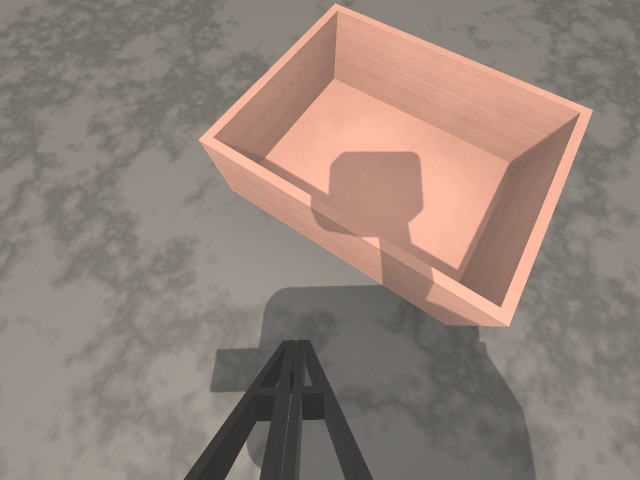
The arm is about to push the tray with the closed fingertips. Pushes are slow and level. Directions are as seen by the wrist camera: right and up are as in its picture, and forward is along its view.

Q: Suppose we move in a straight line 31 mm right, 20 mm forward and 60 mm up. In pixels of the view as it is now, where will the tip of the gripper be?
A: [363, 209]

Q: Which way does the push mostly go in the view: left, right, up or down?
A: up

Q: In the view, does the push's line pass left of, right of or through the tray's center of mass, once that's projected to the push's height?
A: Through it

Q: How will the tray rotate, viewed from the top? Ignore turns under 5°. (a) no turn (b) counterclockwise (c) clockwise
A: a
